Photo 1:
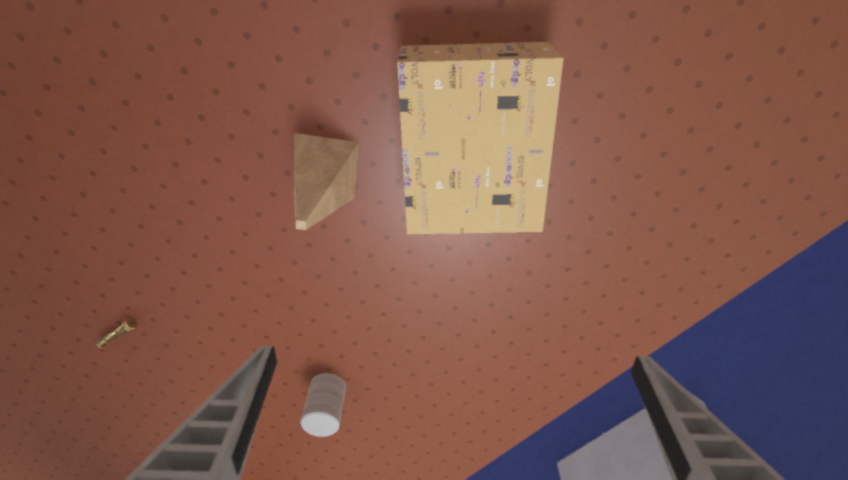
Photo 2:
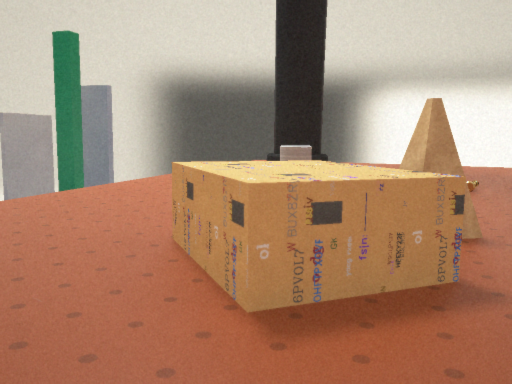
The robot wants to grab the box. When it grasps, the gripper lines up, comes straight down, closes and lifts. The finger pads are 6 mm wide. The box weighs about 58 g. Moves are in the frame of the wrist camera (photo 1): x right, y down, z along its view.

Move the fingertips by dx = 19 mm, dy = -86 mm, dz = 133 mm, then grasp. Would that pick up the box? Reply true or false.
true

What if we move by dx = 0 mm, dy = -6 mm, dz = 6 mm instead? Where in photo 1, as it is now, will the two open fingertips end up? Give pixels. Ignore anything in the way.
(282, 327) and (624, 337)

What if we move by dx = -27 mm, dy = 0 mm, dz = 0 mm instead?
(173, 354) and (531, 364)

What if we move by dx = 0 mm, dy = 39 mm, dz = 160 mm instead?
(357, 358) and (518, 362)
